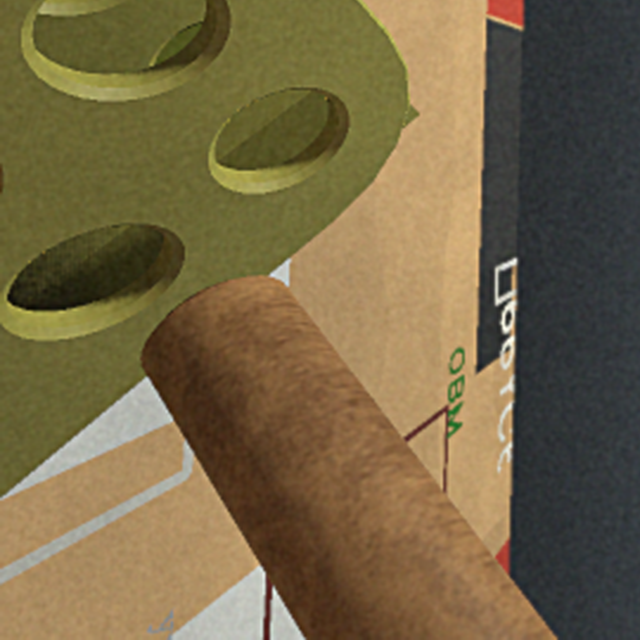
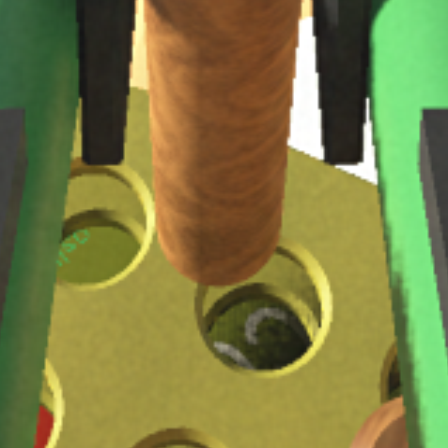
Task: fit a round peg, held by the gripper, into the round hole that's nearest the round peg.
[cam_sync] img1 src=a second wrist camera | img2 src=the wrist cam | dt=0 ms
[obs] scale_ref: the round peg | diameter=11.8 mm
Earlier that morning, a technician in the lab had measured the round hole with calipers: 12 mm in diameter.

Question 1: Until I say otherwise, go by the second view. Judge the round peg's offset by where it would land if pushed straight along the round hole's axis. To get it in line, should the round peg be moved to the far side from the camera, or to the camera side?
To the camera side, 3 mm.
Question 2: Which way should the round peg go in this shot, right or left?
It should go right.
